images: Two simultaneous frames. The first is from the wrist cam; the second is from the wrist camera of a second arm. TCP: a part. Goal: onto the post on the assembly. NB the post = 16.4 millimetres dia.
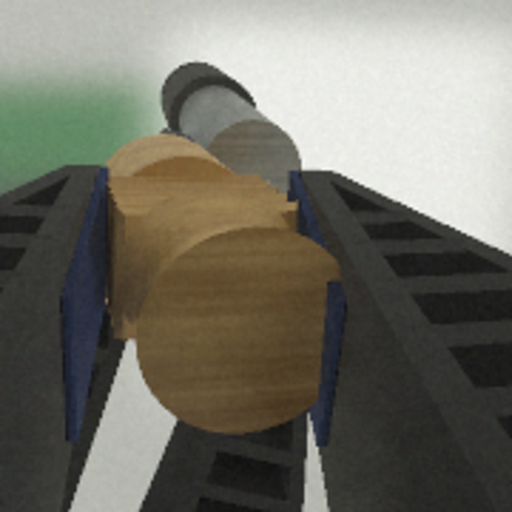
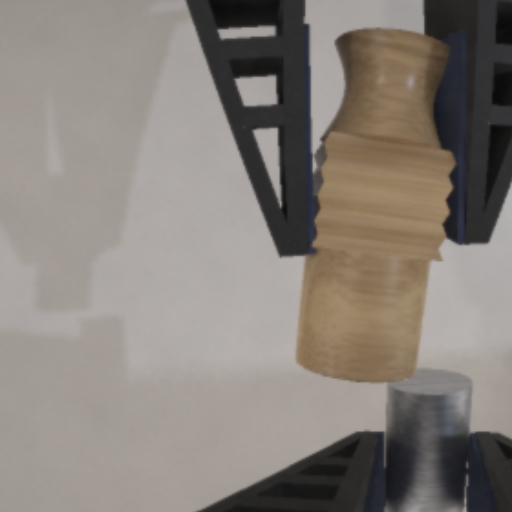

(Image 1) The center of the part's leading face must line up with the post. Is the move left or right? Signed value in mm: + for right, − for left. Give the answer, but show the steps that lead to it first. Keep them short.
Leading end at (160, 200), post at (252, 170)
Gap along the axis ≈ 5.1 mm
Pushed straight on, it lands at (159, 193)
Its miss has a component of 93.2 px left
Scale that way ≈ 6.17 px/mm
Offset = 93.2 / 6.17 = 15.1 mm
Final answer: 15.1

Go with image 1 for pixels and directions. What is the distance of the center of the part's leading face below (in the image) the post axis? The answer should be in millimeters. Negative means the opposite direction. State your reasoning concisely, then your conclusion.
Leading end at (160, 200), post at (252, 170)
Gap along the axis ≈ 5.1 mm
Pushed straight on, it lands at (159, 193)
Its miss has a component of 22.3 px down in the image
Scale that way ≈ 6.04 px/mm
Offset = 22.3 / 6.04 = 3.7 mm
Final answer: 3.7

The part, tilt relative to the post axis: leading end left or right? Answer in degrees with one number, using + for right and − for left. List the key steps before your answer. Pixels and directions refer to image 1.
Leading end at (160, 200)
50 mm back along its center line: (237, 316)
If it were straight, that would be at (178, 318)
The difference has a component of 59.0 px right
At about 10.41 px/mm, that's 59.0 / 10.41 = 5.7 mm
Its back end leans asin(5.7 / 50) = 7° that way, so its leading end points left
Final answer: -7
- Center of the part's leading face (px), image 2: (355, 364)
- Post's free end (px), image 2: (429, 380)
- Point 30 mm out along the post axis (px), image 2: (434, 220)
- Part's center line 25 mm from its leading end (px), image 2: (372, 219)
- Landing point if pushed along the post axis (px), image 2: (355, 392)
